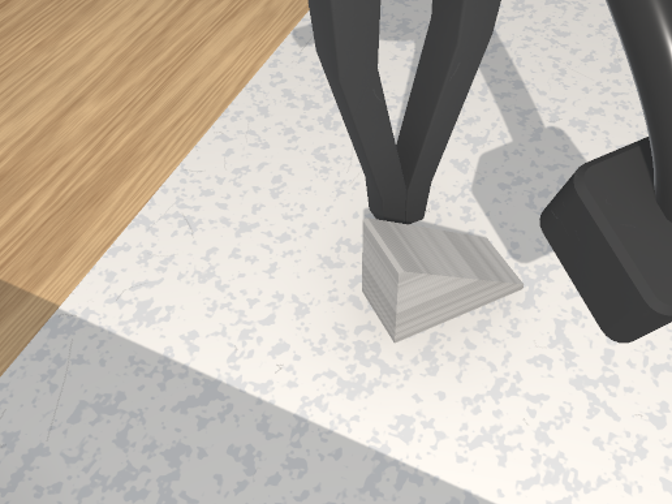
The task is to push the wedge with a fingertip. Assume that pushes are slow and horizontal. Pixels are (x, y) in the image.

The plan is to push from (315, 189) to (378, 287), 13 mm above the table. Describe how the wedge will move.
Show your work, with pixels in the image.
In the image, it goes mostly down.
The center of mass is at (426, 274).
The push's line passes left of the center of mass.
Pushing down, left of the center of mass, turns it counterclockwise.
Answer: It slides, and turns counterclockwise by about 25° (seen from above).
